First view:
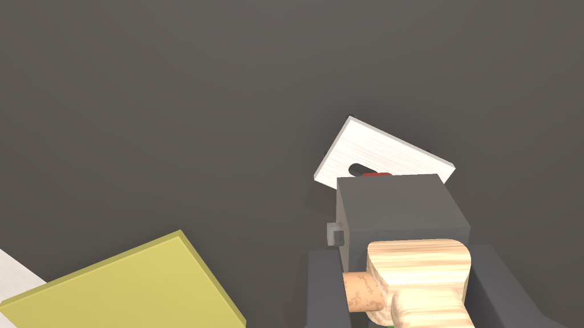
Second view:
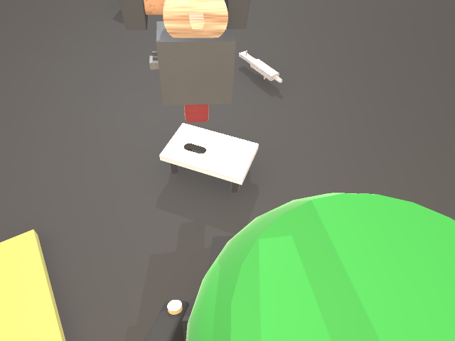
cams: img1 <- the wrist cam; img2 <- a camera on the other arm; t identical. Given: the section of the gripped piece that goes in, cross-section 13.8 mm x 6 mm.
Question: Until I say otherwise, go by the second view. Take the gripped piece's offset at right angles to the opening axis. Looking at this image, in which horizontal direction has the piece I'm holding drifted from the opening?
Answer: To the right.
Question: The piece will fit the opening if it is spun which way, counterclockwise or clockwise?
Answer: clockwise
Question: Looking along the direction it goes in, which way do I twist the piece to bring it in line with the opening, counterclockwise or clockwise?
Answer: Twist it 28° clockwise.
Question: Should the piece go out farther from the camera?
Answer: No
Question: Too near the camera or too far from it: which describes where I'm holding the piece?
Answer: Too far from it.
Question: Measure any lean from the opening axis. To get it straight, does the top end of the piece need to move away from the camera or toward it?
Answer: Toward
